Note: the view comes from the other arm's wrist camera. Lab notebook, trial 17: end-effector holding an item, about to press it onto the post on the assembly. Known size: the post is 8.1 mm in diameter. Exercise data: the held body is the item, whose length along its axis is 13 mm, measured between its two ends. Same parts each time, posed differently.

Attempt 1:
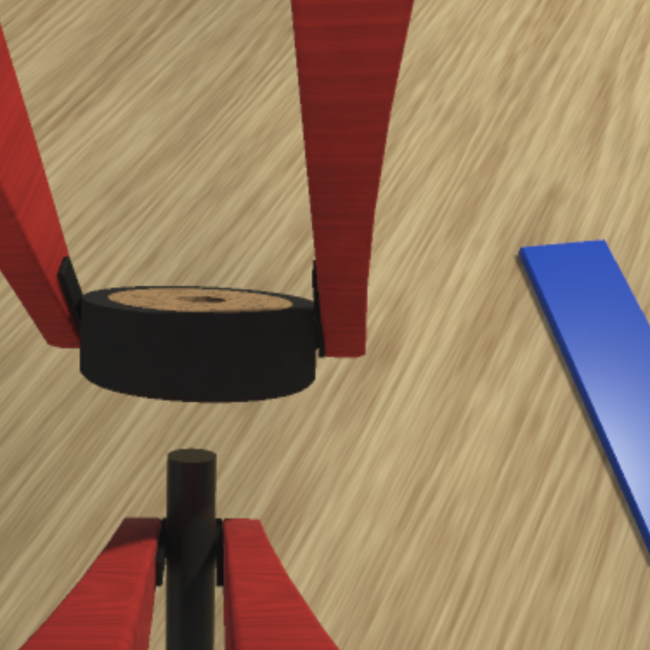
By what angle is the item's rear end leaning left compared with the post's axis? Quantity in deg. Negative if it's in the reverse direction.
-2

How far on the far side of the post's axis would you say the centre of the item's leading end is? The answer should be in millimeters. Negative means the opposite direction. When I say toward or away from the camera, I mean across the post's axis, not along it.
5.4

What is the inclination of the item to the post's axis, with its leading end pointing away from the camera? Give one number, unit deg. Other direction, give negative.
1

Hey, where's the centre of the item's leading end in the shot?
(197, 375)

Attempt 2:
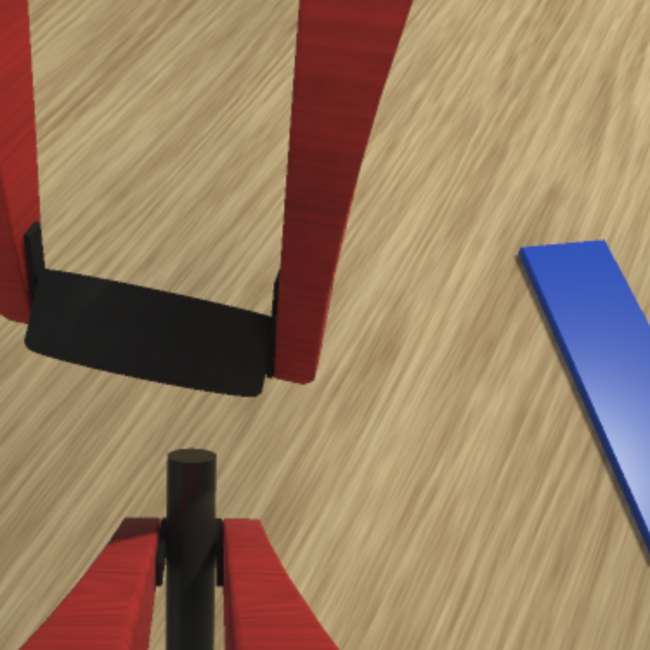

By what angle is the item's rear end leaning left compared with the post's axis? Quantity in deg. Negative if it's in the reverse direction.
-12

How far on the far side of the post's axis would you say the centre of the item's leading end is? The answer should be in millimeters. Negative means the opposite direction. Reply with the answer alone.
1.4

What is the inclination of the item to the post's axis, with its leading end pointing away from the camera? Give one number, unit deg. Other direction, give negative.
-8

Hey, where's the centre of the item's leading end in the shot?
(143, 371)

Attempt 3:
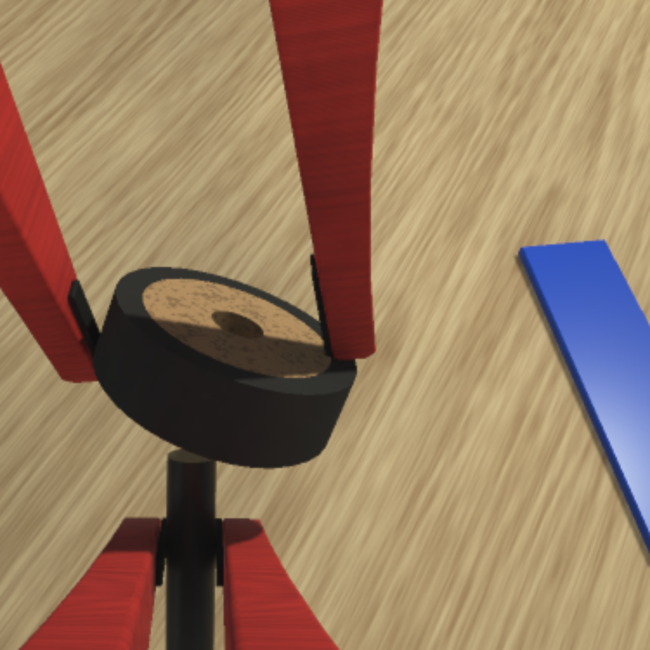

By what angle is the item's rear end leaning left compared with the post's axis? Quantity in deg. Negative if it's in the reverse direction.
-18

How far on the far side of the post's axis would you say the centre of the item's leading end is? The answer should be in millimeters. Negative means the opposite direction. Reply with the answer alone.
-2.4

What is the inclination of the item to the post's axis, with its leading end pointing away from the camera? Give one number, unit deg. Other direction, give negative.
16

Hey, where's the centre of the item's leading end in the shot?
(210, 394)

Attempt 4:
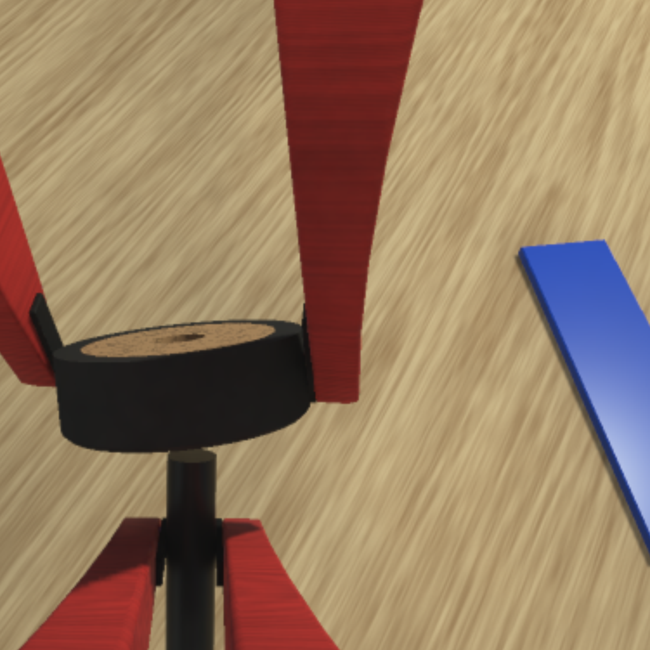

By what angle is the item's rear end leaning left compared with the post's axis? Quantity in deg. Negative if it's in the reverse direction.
6

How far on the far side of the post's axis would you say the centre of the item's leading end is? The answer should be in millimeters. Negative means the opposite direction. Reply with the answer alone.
-3.1

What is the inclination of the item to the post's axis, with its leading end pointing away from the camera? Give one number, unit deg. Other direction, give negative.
-1

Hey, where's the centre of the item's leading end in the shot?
(186, 418)

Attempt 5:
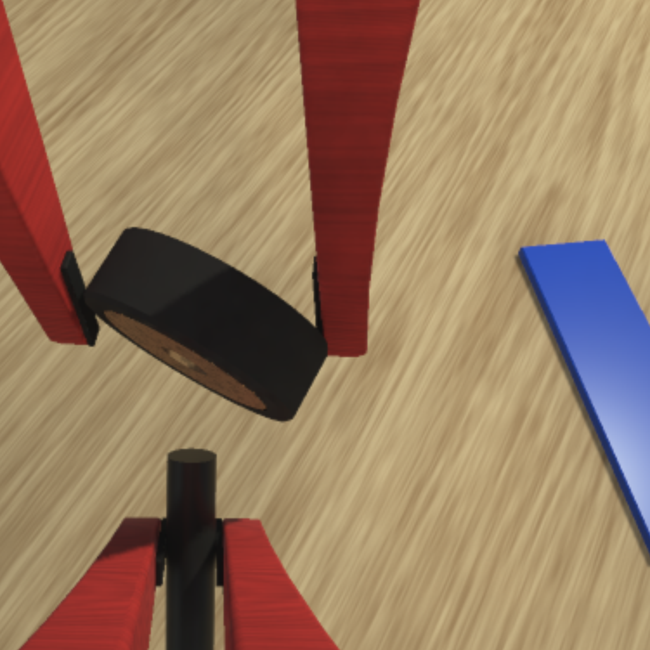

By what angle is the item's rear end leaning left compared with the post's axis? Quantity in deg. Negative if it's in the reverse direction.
-30

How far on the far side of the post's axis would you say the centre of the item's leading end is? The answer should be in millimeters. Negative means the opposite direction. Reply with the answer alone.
0.3

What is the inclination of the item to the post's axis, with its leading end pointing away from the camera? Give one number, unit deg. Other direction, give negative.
-18

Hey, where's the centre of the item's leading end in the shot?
(184, 361)

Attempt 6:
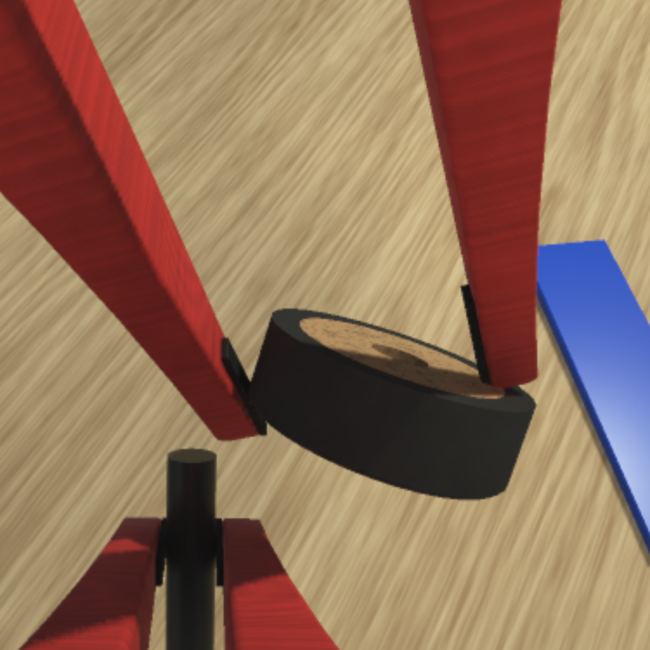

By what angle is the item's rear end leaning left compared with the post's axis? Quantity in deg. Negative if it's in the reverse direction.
-16

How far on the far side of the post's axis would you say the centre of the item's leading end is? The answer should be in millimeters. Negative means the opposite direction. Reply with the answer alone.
-9.6

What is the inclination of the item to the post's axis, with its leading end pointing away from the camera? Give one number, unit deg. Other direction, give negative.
4

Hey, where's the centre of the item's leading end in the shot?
(372, 436)

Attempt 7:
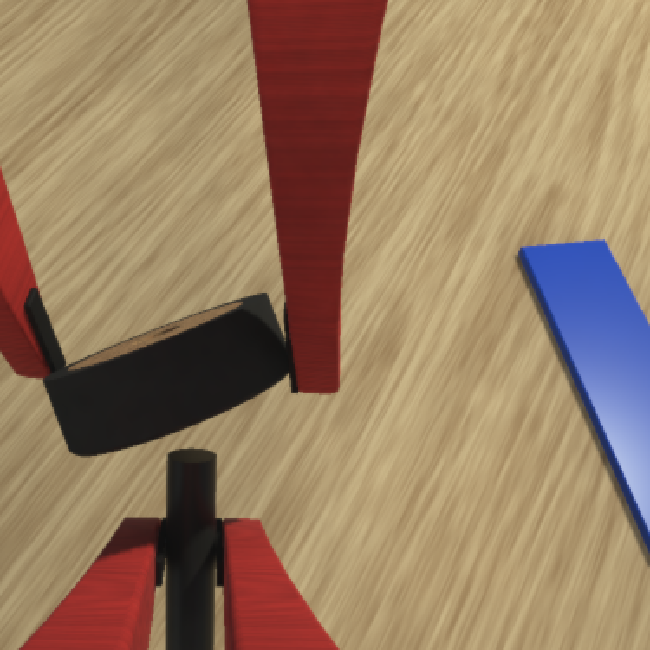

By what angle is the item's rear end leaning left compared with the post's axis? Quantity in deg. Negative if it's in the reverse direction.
21

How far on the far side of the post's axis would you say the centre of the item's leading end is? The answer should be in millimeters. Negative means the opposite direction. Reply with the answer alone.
2.7

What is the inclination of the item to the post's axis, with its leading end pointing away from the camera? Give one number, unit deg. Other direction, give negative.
-4

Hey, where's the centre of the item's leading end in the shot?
(183, 408)
